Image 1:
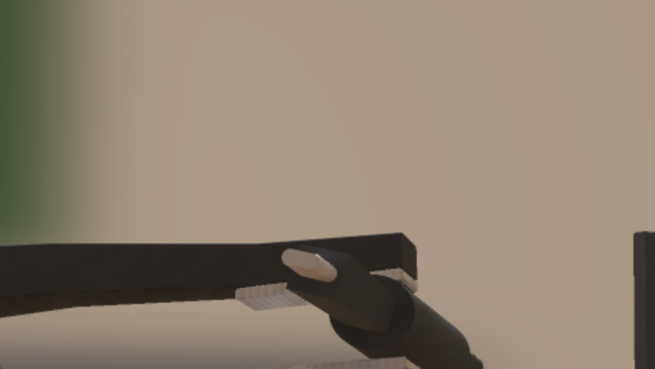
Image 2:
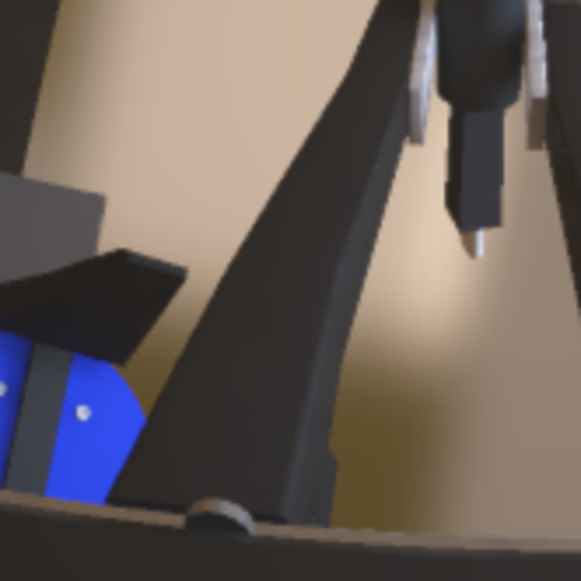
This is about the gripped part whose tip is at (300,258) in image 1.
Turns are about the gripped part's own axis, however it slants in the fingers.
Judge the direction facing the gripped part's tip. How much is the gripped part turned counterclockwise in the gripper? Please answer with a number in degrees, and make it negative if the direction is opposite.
-19

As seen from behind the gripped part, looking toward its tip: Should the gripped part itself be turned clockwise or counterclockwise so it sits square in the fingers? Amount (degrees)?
Clockwise, 19 deg

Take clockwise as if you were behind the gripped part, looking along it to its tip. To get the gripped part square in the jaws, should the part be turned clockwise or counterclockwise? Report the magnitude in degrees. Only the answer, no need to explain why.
Clockwise, 19 deg
